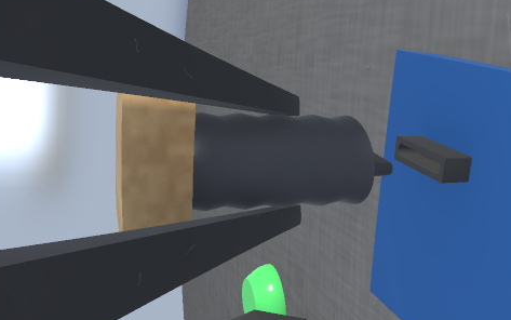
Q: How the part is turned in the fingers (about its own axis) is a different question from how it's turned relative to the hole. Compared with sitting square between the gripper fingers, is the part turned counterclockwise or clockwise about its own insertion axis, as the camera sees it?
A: Clockwise
